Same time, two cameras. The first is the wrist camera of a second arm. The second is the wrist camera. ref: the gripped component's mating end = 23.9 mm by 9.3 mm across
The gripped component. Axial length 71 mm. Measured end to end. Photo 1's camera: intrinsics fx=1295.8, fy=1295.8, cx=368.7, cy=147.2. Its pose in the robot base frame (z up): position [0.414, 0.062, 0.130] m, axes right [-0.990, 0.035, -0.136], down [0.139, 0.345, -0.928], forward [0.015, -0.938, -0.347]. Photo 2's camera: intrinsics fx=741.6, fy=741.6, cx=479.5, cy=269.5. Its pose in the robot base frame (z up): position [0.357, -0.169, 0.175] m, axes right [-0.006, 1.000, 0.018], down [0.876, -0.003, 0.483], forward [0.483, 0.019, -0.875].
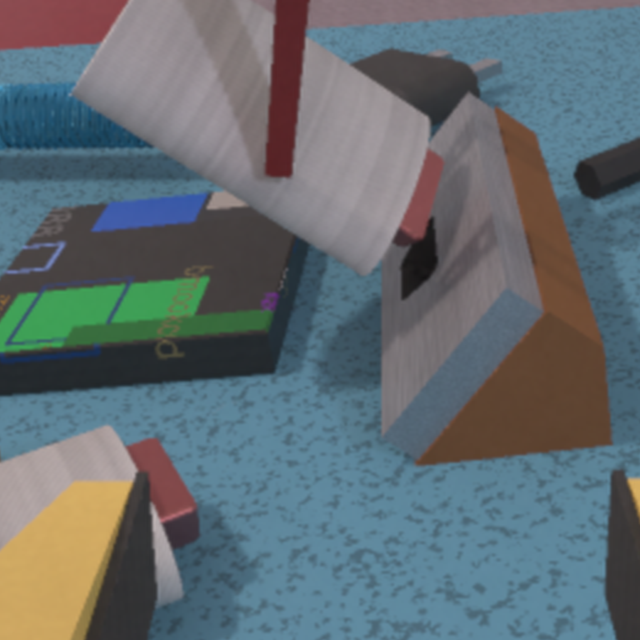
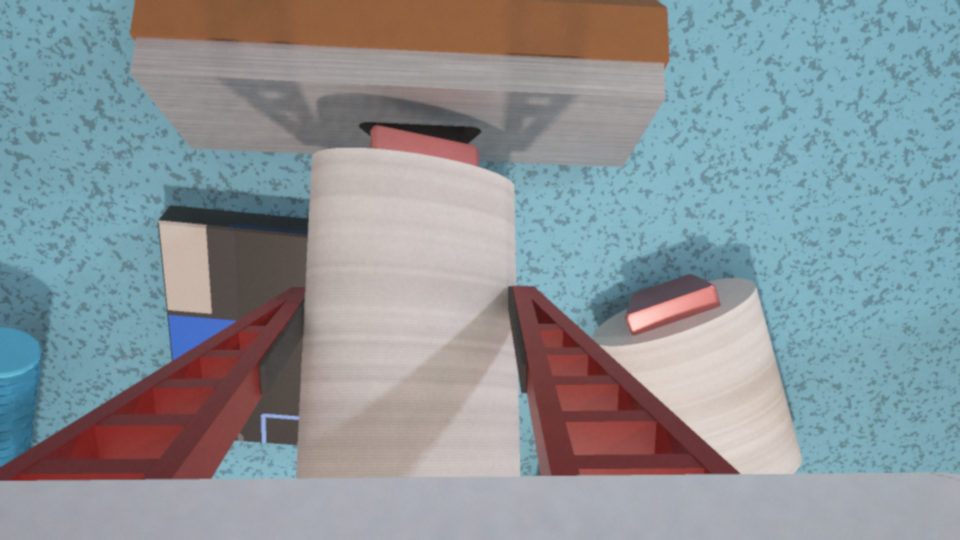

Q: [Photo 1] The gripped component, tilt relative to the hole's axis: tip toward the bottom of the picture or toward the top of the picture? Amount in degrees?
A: 1° up
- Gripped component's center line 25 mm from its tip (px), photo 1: (319, 143)
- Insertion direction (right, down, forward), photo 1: [0.82, 0.54, 0.19]
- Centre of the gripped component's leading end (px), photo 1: (422, 209)
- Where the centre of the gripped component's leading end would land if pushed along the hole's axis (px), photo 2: (420, 116)
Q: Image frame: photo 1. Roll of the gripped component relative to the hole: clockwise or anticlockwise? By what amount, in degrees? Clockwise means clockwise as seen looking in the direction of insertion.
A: 25° clockwise
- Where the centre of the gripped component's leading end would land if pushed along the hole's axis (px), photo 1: (446, 225)
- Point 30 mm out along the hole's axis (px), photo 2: (414, 266)
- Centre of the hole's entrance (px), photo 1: (418, 260)
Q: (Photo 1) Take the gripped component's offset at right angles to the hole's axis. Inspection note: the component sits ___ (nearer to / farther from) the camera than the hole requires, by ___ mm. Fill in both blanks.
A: Nearer to, 3 mm
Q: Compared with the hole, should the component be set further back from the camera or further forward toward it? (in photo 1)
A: Further back
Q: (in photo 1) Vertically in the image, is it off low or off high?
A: High
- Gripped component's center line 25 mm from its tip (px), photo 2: (417, 259)
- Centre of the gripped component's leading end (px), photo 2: (419, 143)
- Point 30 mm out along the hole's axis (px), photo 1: (297, 181)
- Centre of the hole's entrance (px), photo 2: (420, 136)
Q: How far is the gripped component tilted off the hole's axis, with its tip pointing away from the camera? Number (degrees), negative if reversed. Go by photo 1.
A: 2
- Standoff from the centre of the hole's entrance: 6 mm
